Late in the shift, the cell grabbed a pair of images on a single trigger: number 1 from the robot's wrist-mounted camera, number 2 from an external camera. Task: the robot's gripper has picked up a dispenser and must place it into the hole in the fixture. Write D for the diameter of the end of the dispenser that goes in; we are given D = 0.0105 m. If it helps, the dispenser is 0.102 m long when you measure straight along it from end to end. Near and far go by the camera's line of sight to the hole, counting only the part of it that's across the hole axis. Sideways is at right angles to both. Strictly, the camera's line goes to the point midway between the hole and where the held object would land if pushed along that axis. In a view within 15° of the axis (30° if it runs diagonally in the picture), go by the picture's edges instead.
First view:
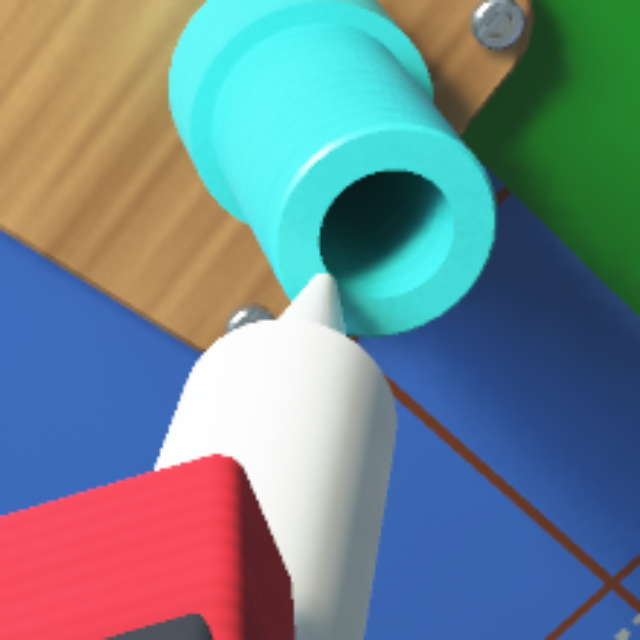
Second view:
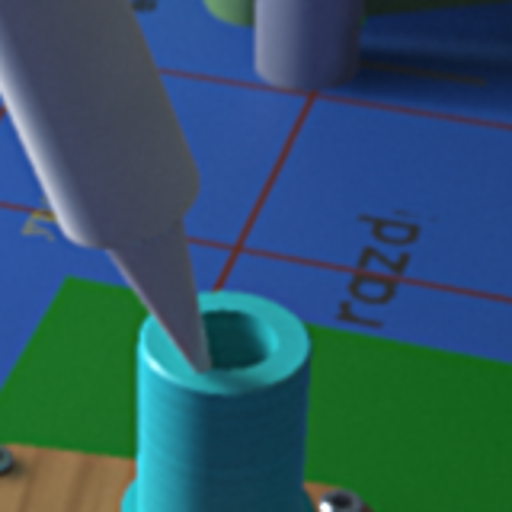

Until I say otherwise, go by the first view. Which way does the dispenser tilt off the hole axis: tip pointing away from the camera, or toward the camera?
Away

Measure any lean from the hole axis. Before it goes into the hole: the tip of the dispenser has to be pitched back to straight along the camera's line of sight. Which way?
Toward the lens

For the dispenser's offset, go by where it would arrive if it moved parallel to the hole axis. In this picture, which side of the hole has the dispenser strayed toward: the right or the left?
It has strayed toward the left.

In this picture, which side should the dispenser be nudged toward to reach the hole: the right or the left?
It should be nudged toward the right.

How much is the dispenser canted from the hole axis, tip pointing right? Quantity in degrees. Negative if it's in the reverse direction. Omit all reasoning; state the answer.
15.1

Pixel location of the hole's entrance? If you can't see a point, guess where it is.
[386, 234]

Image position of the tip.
[324, 284]

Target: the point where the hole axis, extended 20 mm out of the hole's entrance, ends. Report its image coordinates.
[454, 339]

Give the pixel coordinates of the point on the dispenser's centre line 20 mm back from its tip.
[298, 381]

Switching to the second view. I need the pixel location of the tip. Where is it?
[201, 367]

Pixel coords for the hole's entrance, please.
[225, 339]

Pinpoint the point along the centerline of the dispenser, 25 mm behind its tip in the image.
[133, 208]

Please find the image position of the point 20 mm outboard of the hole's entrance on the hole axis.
[231, 196]

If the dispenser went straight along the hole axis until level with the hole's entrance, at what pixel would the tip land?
[201, 370]

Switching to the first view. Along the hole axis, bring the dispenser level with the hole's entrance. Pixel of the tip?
[322, 281]

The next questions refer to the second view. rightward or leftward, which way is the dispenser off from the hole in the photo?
leftward

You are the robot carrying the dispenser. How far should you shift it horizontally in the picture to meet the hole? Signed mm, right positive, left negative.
+3 mm
